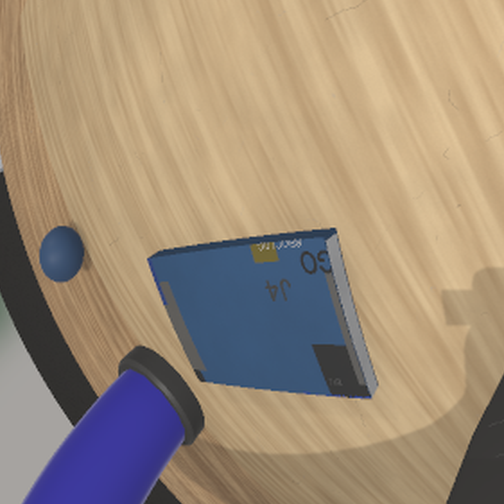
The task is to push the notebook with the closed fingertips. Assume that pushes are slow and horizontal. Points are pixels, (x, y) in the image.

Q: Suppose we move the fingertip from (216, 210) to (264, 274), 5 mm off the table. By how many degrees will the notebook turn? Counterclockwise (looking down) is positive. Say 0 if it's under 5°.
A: -15
